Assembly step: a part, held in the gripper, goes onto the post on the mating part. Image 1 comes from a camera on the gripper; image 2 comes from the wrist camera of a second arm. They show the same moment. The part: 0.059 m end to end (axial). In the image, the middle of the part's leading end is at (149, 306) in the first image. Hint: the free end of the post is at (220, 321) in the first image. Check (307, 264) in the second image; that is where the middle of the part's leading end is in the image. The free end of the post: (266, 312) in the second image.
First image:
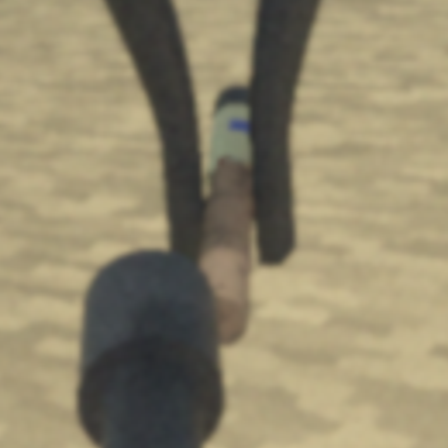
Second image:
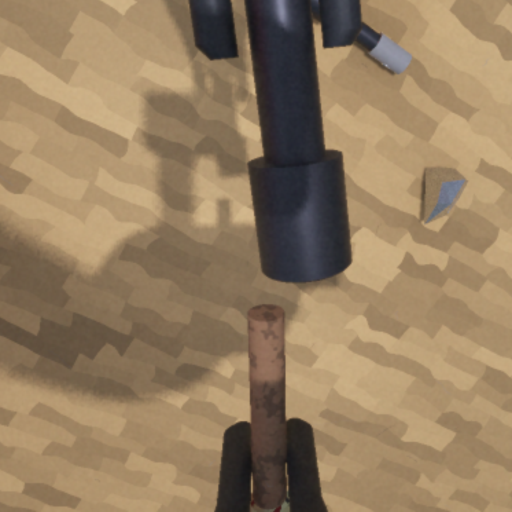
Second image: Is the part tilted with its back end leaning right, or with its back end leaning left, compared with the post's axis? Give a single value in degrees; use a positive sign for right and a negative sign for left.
-6
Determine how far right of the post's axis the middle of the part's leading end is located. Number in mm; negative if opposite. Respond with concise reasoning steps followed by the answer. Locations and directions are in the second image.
Leading end at (307, 264), post at (266, 312)
Gap along the axis ≈ 11.9 mm
Pushed straight on, it lands at (307, 339)
Its miss has a component of 40.6 px right
Scale that way ≈ 6.3 px/mm
Offset = 40.6 / 6.3 = 6.4 mm
Answer: 6.4
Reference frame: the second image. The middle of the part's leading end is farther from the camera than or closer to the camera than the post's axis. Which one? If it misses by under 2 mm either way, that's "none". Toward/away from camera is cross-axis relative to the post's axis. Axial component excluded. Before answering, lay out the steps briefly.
The second image: leading end at (307, 264), post at (266, 312)
The first image: leading end at (149, 306), post at (220, 321)
Let g be the gap along the axis, d the offset away from the second image's camera, and s the offset to the right in the second image
s ≈ 6.4 mm
In the second image it looks 6.5 mm out along the axis: 0.89 g + 0.46 d - 0.02 s = 6.5
In the first image it looks -0.9 mm out along the axis: 0.51 g + 0.86 d + 0.08 s = -0.9
Solving: g = 12.0 mm, d = -8.7 mm
Answer: closer
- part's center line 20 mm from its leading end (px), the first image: (151, 430)
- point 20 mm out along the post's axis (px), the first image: (212, 432)
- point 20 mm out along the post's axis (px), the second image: (263, 196)
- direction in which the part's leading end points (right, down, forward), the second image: [0.10, 0.97, 0.22]
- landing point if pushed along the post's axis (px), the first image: (159, 249)
